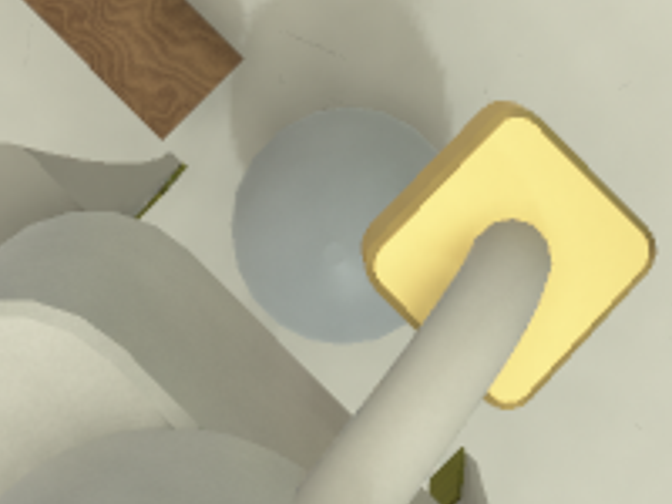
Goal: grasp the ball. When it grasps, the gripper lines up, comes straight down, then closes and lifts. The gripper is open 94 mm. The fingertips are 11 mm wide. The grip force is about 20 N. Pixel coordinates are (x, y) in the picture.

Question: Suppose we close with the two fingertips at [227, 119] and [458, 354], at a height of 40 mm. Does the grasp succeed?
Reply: Yes
